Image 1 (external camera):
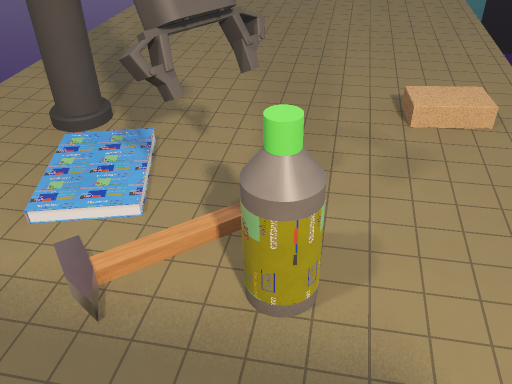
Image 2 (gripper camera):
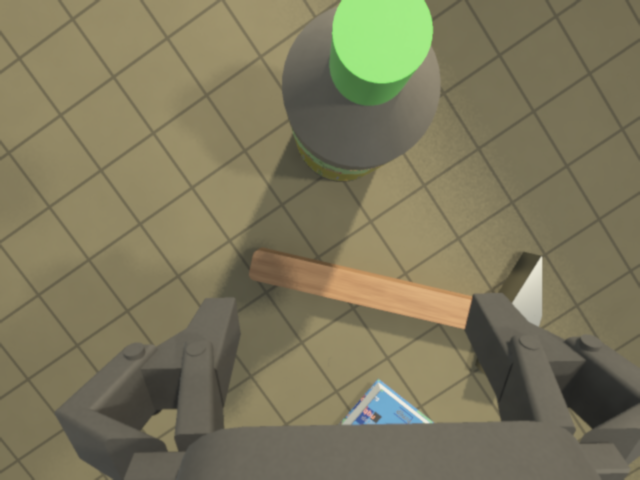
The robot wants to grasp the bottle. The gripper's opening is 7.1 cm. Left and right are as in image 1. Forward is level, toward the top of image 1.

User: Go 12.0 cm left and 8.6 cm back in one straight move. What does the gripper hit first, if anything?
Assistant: Nothing
